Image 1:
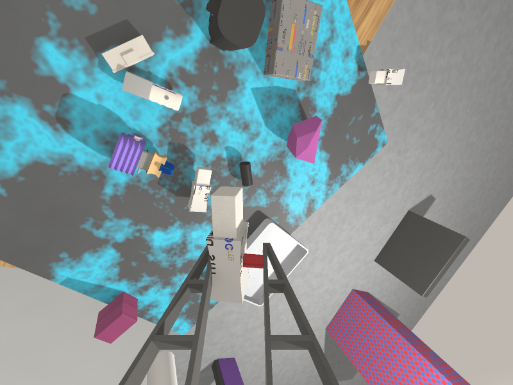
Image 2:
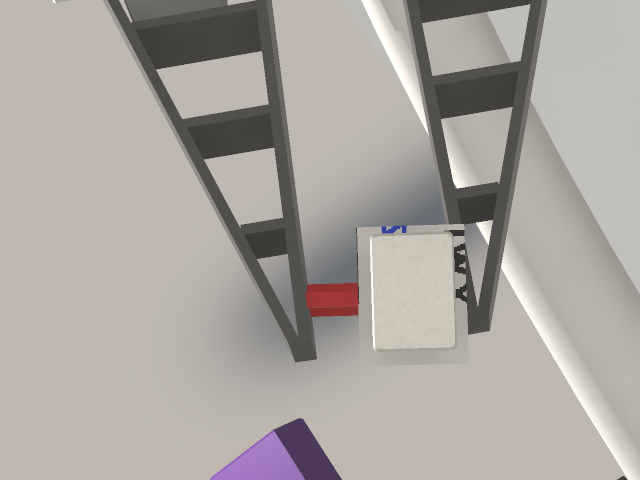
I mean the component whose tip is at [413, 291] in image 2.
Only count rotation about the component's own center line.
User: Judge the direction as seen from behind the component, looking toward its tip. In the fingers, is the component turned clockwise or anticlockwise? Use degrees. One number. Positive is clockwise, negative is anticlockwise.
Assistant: -8

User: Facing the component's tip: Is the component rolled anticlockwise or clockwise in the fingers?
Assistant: clockwise

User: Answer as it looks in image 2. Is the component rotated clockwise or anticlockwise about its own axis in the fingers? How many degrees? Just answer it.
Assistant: clockwise, 8°
